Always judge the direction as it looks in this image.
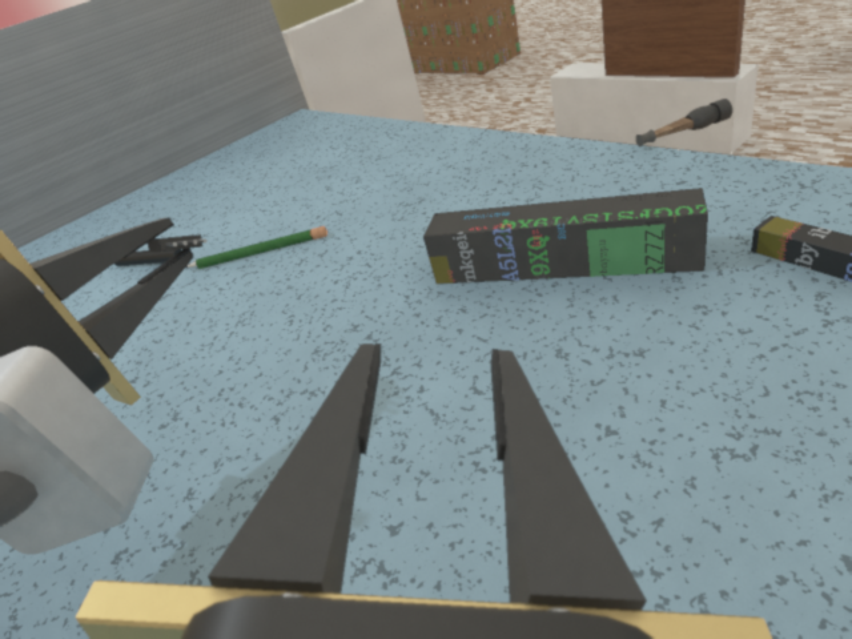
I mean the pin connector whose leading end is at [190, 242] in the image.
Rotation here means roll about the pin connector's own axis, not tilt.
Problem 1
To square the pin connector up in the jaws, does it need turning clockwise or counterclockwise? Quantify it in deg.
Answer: 26° counterclockwise
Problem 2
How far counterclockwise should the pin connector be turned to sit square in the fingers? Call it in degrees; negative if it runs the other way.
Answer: 26
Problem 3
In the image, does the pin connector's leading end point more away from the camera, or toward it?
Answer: toward
